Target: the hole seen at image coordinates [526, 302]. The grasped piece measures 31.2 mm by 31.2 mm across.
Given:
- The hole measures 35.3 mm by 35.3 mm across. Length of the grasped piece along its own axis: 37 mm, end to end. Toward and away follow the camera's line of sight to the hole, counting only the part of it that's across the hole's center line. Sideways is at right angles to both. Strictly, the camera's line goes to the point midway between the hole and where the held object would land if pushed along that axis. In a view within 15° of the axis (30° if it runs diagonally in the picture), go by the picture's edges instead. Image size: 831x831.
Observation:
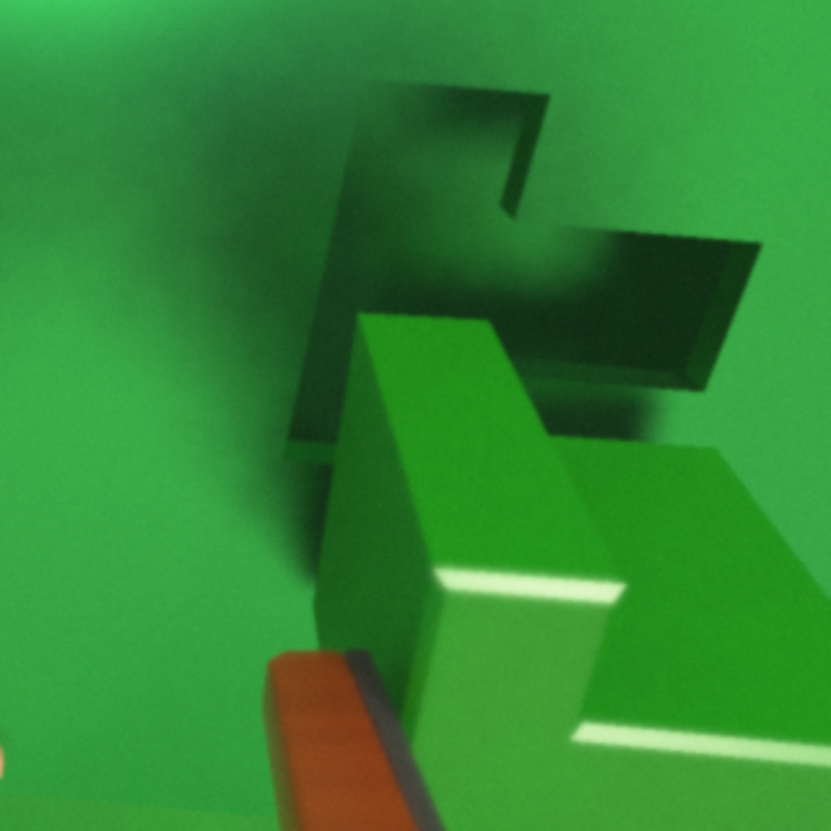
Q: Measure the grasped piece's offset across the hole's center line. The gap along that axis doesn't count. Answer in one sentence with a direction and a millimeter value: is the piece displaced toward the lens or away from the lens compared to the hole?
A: It is displaced 12.9 mm away from the lens.
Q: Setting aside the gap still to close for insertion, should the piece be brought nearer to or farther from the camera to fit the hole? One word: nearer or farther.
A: nearer
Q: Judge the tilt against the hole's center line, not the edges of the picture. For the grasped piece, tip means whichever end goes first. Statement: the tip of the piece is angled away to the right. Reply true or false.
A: true
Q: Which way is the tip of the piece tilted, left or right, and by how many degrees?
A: Right, 5 degrees
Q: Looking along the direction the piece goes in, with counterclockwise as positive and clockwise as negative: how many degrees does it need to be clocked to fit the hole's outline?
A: -4°
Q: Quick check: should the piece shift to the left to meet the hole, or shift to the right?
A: It should shift to the right.
